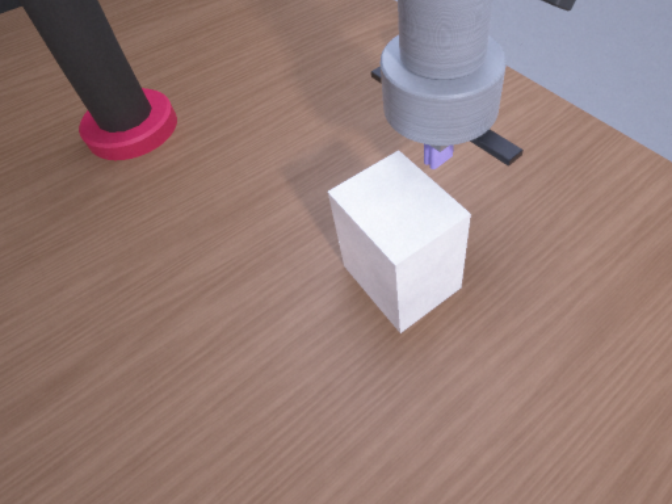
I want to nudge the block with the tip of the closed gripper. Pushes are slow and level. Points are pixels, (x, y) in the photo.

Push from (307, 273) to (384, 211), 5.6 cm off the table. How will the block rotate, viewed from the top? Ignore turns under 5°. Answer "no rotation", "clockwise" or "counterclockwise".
clockwise
